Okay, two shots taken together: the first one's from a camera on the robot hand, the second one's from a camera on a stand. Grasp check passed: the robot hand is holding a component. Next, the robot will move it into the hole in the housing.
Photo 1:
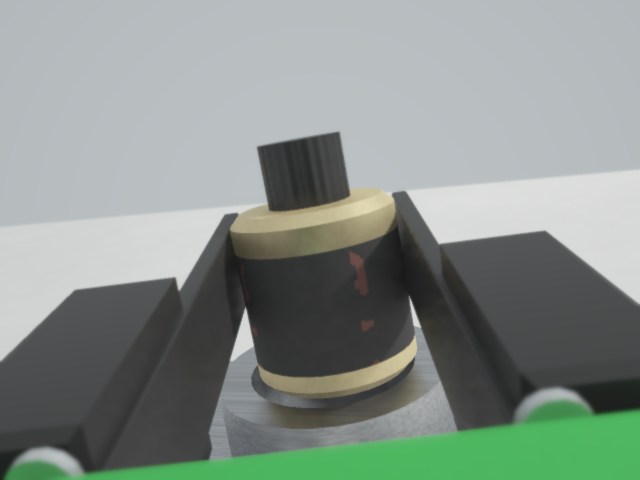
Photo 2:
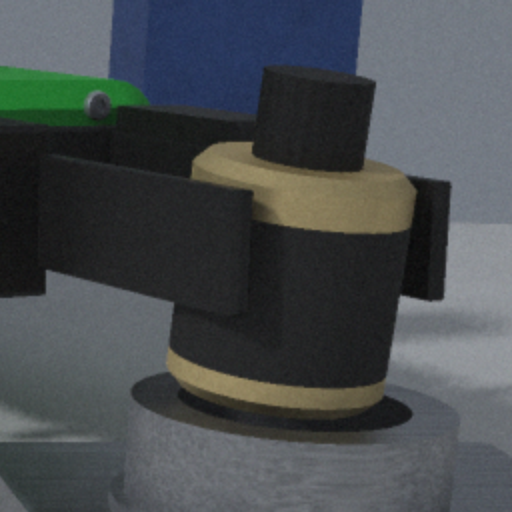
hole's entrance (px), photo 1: [332, 364]
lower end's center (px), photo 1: [339, 366]
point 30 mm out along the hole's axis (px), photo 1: [309, 223]
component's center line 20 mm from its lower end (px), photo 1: [322, 269]
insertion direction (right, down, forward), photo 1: [0.15, 0.96, 0.24]
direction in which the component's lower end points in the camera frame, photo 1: [0.18, 0.97, 0.18]
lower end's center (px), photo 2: [272, 391]
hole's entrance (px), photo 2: [295, 403]
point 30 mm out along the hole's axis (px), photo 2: [314, 193]
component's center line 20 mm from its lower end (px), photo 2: [293, 254]
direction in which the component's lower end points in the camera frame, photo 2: [-0.13, 0.95, 0.29]
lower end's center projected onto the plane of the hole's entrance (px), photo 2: [272, 398]
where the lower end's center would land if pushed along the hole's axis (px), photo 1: [340, 371]

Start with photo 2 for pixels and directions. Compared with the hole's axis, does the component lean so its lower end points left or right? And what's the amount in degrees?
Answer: 3.3° left

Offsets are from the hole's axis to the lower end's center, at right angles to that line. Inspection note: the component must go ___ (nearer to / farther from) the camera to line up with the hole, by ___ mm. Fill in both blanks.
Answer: Nearer to, 1.7 mm

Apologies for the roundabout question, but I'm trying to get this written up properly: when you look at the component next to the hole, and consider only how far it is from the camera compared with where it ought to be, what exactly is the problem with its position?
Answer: It's too far from the camera

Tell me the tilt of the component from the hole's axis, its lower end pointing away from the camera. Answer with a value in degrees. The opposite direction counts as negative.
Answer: +1.7

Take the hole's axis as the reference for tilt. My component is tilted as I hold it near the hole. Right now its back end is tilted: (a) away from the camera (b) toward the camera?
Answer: b

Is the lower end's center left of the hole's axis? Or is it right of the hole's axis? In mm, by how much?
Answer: 3.3 mm left

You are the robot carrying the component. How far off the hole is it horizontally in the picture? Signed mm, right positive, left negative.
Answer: -3.3 mm

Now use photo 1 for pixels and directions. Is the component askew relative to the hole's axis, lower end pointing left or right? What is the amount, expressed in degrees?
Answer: 1.3° right

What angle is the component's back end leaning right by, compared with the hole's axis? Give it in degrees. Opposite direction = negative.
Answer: -1.3

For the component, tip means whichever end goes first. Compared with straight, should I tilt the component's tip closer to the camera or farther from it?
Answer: Farther from the camera.

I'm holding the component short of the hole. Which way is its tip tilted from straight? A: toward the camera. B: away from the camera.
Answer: A
